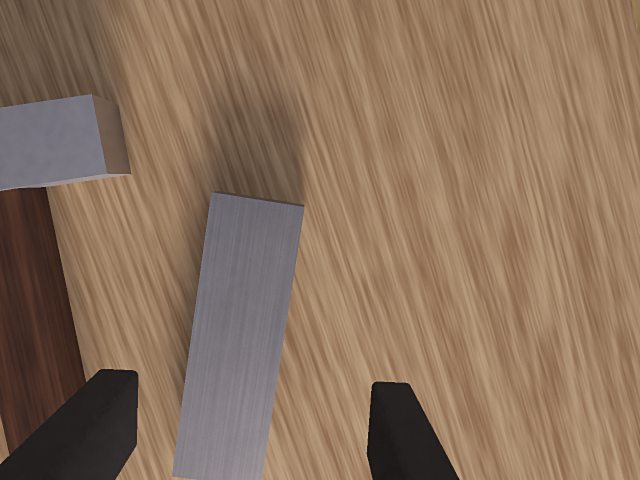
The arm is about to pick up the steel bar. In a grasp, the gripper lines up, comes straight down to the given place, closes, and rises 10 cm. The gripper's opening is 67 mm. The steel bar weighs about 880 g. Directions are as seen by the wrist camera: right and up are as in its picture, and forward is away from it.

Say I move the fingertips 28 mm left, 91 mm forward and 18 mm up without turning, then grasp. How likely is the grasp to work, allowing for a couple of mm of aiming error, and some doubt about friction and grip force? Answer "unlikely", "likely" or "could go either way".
could go either way

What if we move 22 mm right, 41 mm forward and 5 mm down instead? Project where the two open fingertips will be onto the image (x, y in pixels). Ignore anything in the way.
[235, 387] and [417, 395]

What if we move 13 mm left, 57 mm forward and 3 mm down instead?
[154, 371] and [324, 379]

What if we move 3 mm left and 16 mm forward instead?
[144, 393] and [354, 402]

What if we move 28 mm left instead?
[40, 408] and [272, 418]

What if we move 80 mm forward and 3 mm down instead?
[199, 358] and [352, 365]

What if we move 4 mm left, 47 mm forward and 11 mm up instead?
[168, 341] and [346, 349]
